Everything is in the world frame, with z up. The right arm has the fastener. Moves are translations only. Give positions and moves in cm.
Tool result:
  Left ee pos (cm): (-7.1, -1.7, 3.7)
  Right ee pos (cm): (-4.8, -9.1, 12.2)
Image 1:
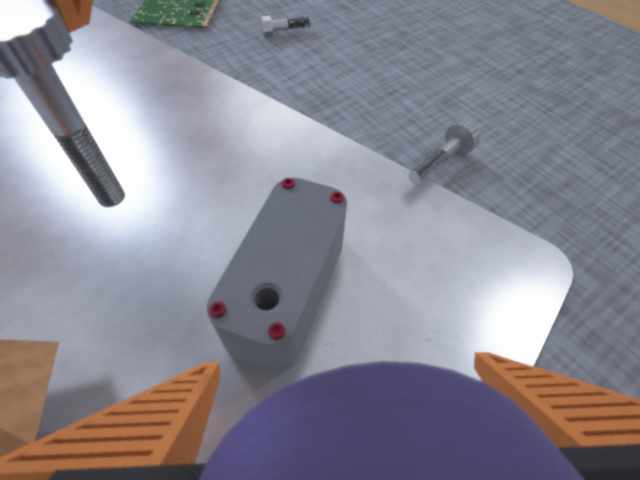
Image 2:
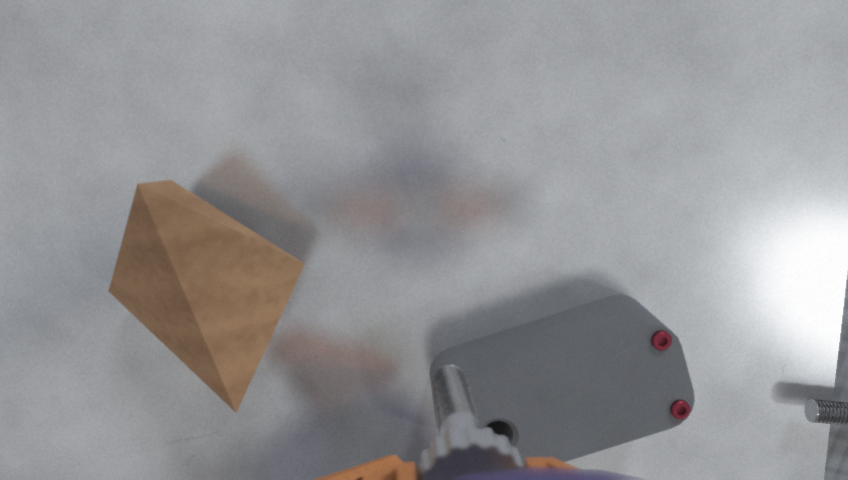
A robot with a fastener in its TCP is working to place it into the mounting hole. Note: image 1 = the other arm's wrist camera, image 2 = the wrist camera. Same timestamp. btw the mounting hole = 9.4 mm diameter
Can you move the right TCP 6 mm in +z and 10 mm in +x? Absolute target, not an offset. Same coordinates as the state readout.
(-3.8, -9.1, 12.8)
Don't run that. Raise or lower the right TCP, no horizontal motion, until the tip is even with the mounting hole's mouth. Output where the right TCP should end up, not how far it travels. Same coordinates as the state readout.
(-4.8, -9.1, 7.7)
